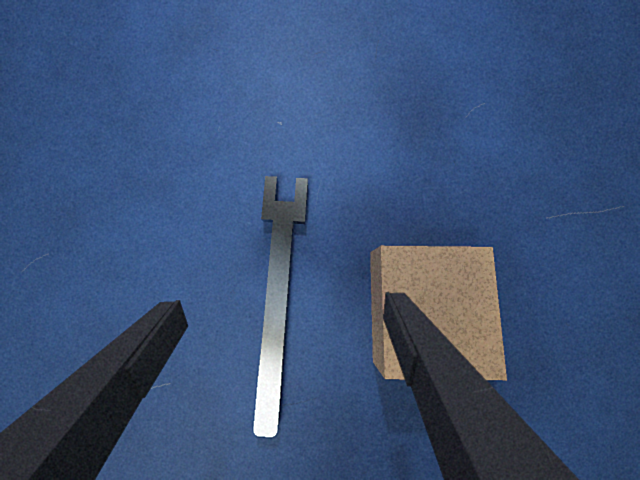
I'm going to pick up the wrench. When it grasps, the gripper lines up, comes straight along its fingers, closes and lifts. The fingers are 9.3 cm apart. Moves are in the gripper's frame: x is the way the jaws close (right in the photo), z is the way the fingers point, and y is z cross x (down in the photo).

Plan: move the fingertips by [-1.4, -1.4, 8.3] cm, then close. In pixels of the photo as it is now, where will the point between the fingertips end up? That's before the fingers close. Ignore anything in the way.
[275, 220]

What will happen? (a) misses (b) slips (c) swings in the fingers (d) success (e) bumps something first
d

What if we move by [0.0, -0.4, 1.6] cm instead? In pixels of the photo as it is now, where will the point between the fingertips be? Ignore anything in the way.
[287, 282]

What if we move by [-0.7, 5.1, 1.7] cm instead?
[283, 357]
